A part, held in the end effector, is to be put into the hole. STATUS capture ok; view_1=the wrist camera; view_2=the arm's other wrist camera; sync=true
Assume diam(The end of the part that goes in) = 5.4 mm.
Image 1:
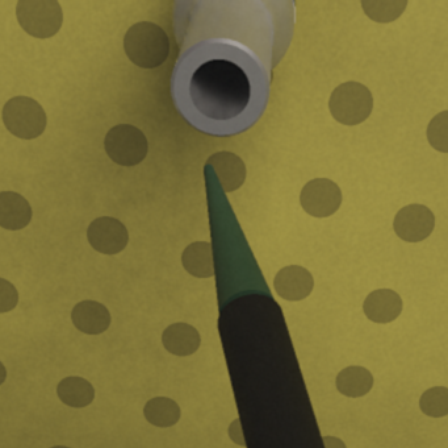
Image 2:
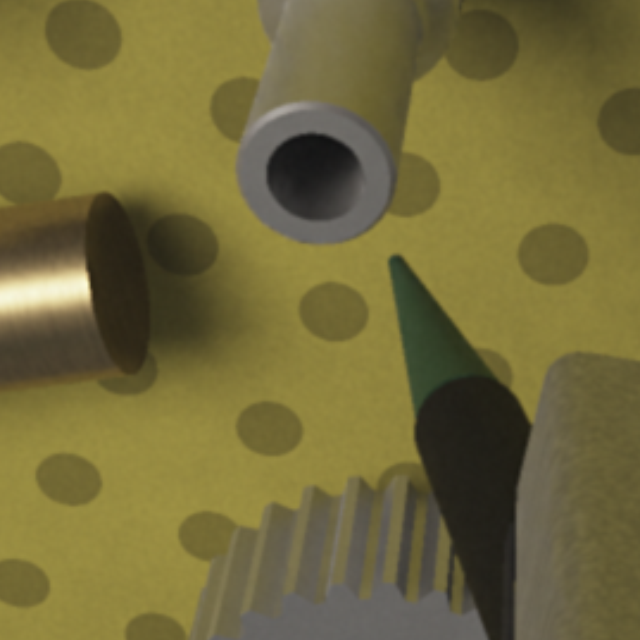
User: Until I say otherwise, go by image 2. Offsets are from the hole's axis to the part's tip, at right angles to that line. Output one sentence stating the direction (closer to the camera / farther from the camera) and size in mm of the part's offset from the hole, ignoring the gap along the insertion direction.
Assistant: The part is 1.0 mm farther from the camera.

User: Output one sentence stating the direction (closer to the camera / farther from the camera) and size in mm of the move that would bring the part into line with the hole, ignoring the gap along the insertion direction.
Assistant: Move it 1.0 mm closer to the camera.

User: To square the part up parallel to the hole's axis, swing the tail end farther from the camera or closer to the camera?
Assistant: Farther

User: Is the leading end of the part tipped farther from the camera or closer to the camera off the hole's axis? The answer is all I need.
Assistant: Farther

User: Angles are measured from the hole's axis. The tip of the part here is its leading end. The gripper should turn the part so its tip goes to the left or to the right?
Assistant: So the tip goes to the right.

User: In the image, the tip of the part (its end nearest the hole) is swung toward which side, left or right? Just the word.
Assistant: left

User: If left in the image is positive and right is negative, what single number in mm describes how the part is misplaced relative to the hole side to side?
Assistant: -6.3 mm

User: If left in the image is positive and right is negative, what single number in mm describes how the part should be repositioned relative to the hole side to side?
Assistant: +6.3 mm
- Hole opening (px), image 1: (220, 90)
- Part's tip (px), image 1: (208, 168)
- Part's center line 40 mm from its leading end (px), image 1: (282, 438)
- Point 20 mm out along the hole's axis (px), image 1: (207, 154)
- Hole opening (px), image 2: (315, 177)
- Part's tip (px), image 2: (396, 261)
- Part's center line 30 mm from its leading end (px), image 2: (487, 467)
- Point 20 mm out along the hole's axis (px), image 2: (276, 337)
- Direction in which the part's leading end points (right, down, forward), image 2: [-0.23, -0.40, 0.89]
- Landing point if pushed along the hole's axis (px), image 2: (404, 209)
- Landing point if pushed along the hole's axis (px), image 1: (212, 145)

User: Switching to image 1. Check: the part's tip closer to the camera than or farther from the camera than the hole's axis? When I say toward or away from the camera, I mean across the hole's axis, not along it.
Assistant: Farther

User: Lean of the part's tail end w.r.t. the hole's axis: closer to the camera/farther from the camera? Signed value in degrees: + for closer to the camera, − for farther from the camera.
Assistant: -9
